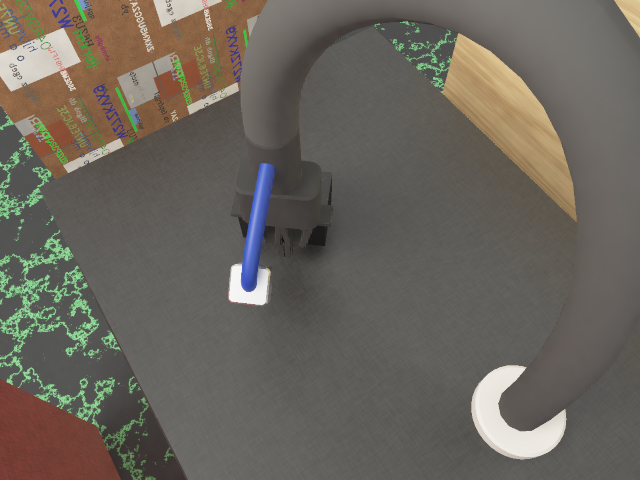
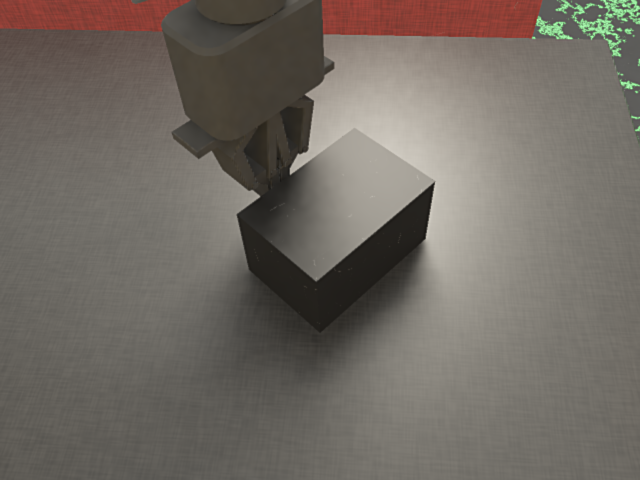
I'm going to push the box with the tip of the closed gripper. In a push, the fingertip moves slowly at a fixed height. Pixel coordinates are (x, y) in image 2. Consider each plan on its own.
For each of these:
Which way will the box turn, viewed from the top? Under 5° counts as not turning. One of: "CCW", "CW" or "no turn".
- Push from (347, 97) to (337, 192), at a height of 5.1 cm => CW
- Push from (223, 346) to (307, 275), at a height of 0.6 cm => no turn
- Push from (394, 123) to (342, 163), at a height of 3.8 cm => CCW
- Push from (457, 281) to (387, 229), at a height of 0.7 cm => CCW
